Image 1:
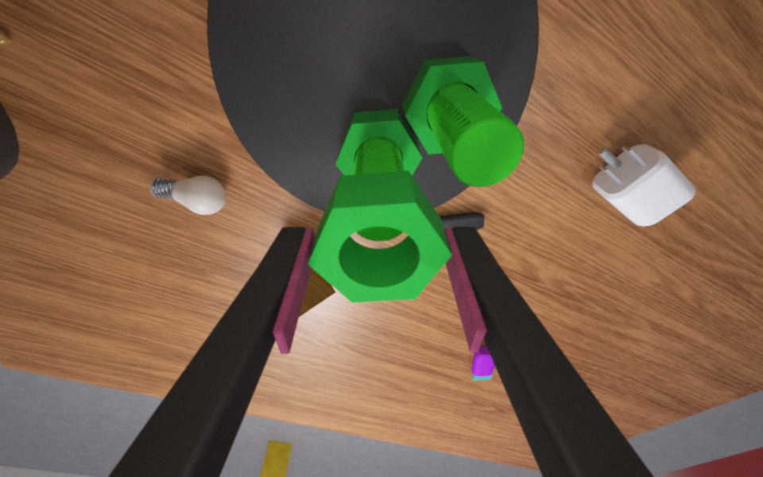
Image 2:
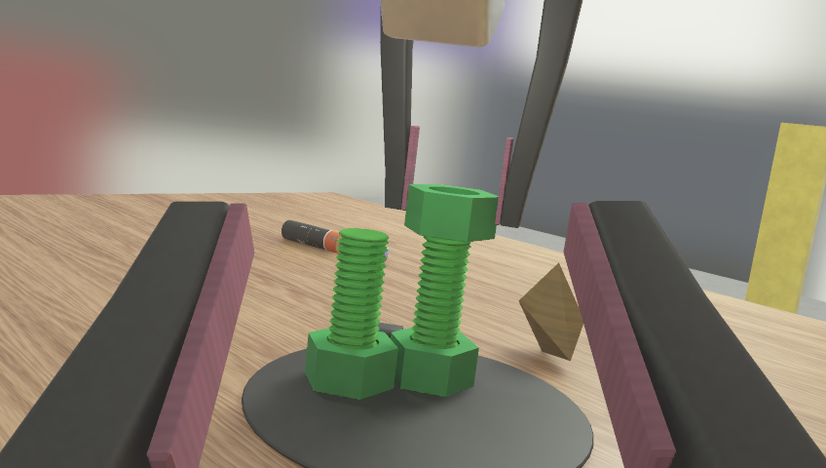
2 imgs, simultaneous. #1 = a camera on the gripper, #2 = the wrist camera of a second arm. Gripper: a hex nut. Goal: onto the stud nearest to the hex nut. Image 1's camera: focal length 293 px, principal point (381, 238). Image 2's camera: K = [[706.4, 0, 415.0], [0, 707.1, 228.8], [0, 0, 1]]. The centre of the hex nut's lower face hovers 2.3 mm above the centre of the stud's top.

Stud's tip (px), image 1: (379, 217)
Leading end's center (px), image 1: (378, 221)
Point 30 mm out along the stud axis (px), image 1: (380, 275)
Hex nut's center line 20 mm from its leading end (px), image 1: (379, 258)
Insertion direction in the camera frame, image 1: [-0.01, -0.61, 0.79]
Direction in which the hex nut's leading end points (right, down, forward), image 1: [-0.01, -0.61, 0.79]
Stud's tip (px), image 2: (447, 237)
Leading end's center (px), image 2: (448, 232)
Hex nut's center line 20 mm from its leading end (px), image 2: (454, 191)
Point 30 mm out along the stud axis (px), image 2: (455, 175)
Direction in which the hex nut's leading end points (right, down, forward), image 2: [-0.11, 0.98, 0.17]
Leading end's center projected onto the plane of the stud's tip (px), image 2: (448, 237)
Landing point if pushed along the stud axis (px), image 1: (378, 218)
